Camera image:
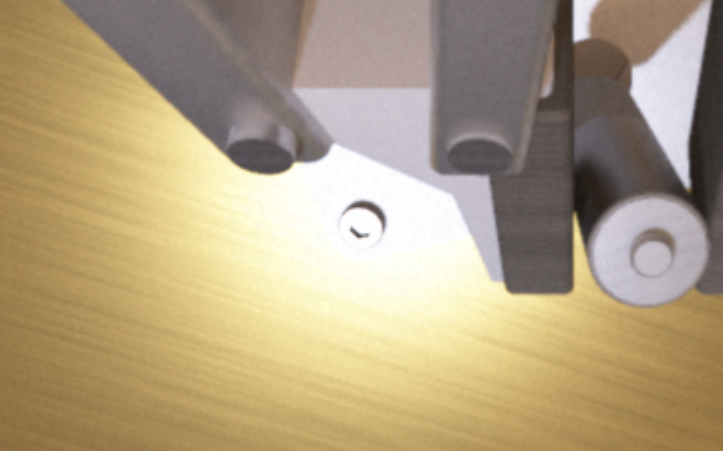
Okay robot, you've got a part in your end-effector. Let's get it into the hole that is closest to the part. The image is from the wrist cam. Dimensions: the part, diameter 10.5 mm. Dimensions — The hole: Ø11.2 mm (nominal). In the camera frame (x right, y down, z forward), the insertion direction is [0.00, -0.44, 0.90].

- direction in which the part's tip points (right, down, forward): [-0.09, -0.43, 0.90]
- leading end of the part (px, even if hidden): (594, 117)
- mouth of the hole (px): (592, 78)
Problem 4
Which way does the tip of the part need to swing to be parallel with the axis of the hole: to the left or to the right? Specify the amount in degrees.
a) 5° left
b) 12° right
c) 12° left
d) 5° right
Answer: d
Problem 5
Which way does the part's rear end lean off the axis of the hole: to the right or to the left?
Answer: right
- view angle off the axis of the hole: 13°
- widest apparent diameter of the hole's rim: 81 px
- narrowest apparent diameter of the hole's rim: 80 px
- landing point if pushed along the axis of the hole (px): (592, 79)
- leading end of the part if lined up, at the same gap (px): (594, 116)
